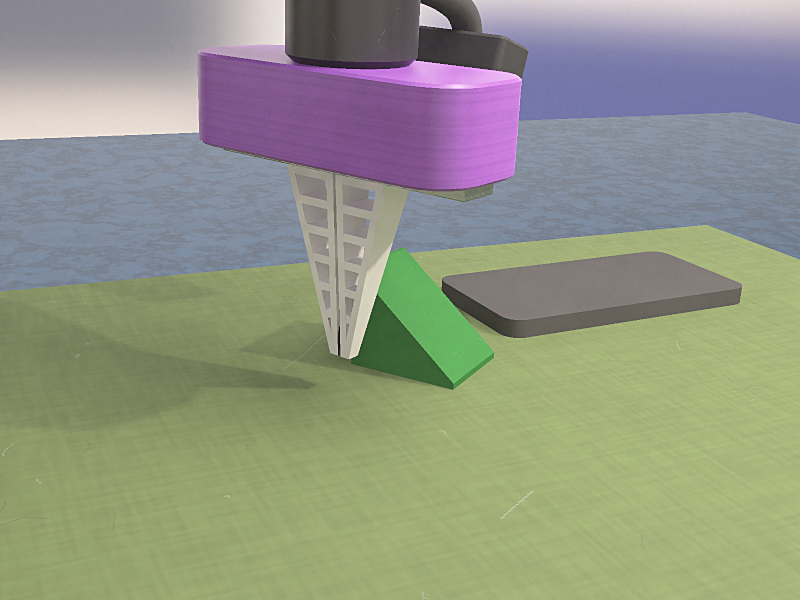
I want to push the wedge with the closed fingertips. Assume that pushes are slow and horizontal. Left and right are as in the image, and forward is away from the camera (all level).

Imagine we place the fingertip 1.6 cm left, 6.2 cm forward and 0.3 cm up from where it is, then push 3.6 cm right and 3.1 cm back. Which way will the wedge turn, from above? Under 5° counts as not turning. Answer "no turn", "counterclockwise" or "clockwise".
counterclockwise
